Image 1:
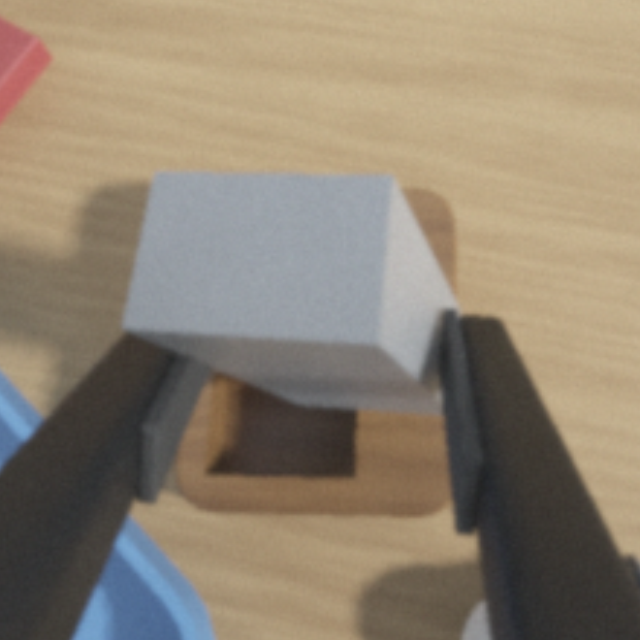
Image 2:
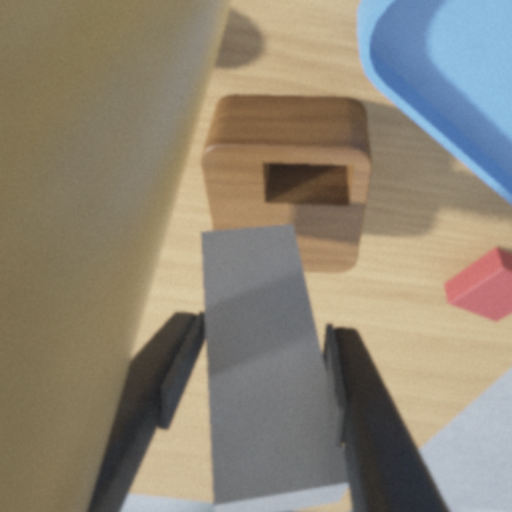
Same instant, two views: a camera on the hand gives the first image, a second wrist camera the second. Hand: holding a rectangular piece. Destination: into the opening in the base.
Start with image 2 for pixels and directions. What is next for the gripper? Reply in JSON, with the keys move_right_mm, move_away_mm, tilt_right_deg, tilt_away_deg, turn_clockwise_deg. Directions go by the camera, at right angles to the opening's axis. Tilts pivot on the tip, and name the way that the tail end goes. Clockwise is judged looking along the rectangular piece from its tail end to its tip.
{"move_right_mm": 17.2, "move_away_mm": -12.0, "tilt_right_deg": -13, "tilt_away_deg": 0, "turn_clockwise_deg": -4}
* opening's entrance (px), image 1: (282, 424)
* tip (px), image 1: (381, 357)
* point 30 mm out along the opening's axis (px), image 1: (268, 412)
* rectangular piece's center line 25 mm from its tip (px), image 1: (350, 331)
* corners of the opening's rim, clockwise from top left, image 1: (213, 372), (358, 376), (355, 479), (203, 475)
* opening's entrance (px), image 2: (307, 185)
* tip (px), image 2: (247, 245)
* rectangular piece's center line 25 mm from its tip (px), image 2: (256, 316)
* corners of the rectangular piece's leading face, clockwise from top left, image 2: (200, 231), (293, 223), (289, 258), (204, 266)
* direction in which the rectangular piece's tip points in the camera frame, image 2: [-0.16, -0.72, 0.67]
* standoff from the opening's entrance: 17.7 mm
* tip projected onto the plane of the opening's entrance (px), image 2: (253, 205)
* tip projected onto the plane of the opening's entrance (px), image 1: (378, 370)
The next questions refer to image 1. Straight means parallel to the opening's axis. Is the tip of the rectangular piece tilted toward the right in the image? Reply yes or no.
yes
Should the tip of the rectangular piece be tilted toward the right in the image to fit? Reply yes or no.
no
